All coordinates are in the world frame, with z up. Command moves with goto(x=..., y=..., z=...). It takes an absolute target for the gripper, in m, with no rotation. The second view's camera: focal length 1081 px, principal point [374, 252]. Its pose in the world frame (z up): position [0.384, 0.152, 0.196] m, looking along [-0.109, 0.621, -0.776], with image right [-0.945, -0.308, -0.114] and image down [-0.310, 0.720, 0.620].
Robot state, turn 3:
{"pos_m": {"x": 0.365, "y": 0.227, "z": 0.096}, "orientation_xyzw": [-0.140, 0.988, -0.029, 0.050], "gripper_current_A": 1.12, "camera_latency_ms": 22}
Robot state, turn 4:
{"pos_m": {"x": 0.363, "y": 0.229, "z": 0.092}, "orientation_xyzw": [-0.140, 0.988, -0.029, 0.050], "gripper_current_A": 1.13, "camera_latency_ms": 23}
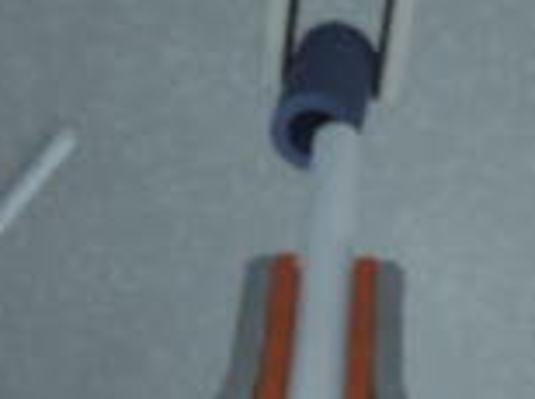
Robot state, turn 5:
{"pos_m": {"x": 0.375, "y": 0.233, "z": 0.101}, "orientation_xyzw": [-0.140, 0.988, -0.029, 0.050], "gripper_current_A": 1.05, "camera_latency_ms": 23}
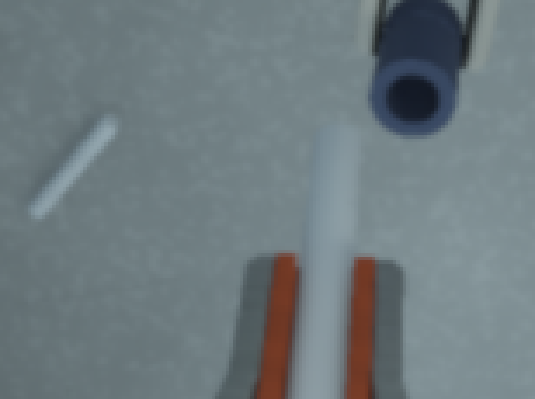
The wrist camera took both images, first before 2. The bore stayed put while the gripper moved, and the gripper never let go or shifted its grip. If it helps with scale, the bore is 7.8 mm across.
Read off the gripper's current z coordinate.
0.101

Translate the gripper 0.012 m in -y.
goto(x=0.375, y=0.221, z=0.101)

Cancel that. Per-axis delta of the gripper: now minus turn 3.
{"x": 0.010, "y": 0.006, "z": 0.005}
